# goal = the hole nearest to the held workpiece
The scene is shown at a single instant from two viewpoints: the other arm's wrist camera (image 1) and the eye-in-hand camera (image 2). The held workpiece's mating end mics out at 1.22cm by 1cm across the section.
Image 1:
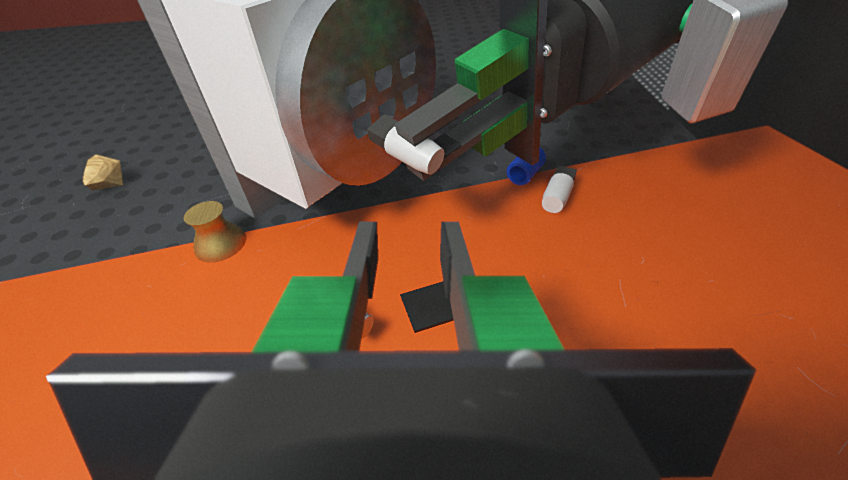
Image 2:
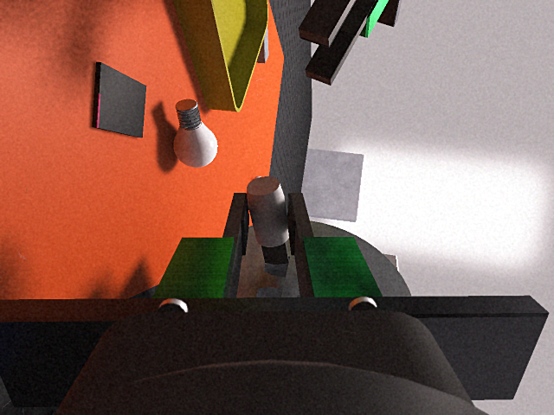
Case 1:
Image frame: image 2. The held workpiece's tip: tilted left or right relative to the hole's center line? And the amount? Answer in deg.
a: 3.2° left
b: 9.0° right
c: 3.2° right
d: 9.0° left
b

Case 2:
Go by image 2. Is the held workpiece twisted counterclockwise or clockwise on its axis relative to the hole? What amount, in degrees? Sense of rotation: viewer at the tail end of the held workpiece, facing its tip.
counterclockwise, 12.0°

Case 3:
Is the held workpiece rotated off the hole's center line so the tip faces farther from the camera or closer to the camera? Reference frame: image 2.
closer

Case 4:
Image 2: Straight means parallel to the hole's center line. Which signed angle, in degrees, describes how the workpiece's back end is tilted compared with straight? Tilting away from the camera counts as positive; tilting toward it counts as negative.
+2.2°

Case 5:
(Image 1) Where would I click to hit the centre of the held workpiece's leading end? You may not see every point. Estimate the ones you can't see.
(376, 129)

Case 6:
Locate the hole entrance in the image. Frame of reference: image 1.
(362, 126)

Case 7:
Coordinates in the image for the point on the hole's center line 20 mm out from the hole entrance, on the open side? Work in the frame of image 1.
(393, 137)

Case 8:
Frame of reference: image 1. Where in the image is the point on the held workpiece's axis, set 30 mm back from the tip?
(426, 156)

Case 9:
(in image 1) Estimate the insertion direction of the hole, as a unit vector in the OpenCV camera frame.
[-0.79, -0.39, 0.48]

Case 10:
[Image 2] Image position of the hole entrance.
(276, 264)

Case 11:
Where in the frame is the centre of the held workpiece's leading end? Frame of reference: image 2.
(276, 254)

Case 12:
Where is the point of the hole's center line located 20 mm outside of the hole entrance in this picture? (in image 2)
(277, 232)

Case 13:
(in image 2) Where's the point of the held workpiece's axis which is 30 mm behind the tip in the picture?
(265, 197)

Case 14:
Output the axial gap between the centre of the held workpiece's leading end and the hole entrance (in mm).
8 mm

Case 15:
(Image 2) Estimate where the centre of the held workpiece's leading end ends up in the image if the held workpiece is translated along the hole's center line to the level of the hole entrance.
(276, 267)

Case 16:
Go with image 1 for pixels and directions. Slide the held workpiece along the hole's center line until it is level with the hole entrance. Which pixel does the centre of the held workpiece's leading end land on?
(364, 124)
